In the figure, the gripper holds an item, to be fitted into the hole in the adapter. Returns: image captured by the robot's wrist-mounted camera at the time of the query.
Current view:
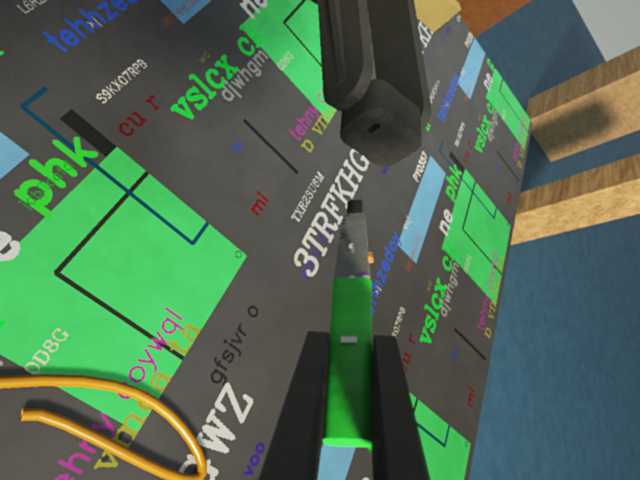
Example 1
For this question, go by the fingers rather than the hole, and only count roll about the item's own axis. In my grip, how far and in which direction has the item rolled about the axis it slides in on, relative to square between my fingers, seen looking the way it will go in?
9° counterclockwise
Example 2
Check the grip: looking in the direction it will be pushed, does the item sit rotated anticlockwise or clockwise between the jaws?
It sits rotated anticlockwise between the jaws.
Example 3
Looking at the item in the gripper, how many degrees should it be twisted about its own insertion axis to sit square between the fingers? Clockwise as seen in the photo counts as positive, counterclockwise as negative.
9°
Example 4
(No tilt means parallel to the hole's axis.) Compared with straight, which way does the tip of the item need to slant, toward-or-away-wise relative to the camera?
Toward the camera
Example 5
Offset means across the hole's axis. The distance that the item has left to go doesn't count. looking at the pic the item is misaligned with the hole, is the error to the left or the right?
to the left
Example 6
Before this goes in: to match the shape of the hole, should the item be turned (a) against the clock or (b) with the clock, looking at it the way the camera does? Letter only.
a
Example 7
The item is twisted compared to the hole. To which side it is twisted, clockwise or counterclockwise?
Clockwise
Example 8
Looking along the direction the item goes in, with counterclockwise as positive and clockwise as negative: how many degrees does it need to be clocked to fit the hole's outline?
39°
